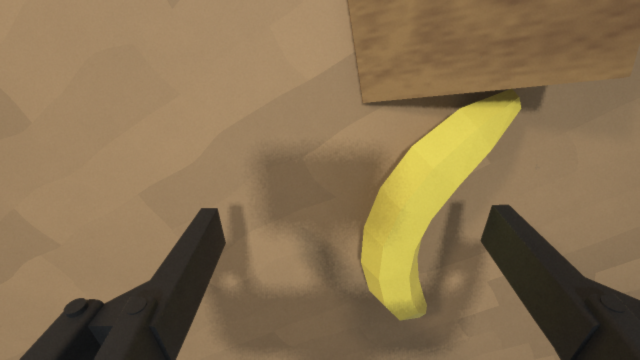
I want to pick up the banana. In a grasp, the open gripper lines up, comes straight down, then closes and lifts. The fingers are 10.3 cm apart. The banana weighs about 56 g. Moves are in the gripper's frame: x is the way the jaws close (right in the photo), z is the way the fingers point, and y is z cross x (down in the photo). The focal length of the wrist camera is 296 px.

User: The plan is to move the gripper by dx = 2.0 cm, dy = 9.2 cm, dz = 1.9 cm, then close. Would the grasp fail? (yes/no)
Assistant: yes

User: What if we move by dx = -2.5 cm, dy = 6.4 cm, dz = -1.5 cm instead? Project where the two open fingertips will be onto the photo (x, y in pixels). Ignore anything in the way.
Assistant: (184, 356) and (408, 355)
